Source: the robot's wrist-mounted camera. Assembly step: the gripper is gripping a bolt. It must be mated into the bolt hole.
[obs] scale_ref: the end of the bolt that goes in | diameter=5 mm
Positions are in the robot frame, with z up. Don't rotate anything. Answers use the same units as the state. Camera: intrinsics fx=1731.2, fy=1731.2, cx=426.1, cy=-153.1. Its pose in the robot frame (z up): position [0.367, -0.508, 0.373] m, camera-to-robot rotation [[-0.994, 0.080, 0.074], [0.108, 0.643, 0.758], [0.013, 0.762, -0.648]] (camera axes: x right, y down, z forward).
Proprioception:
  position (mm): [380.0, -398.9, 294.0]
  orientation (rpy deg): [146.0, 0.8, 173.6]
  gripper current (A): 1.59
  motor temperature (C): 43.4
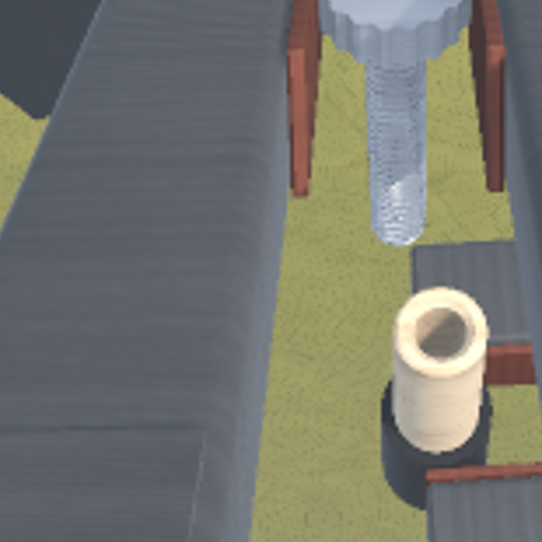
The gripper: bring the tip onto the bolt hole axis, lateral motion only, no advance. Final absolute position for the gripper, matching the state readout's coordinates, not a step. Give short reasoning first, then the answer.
Now at [380.0, -398.9, 294.0]
Move by [-4.4, 0.5, -1.9]
x: 380.0 - 4.4 = 375.6
y: -398.9 + 0.5 = -398.4
z: 294.0 - 1.9 = 292.1
Answer: [375.6, -398.4, 292.1]

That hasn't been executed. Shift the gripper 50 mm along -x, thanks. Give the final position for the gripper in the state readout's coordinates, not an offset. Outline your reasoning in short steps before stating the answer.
Now at [380.0, -398.9, 294.0]
Move by [-50.0, 0.0, 0.0]
x: 380.0 - 50.0 = 330.0
y: -398.9 + 0.0 = -398.9
z: 294.0 + 0.0 = 294.0
Answer: [330.0, -398.9, 294.0]
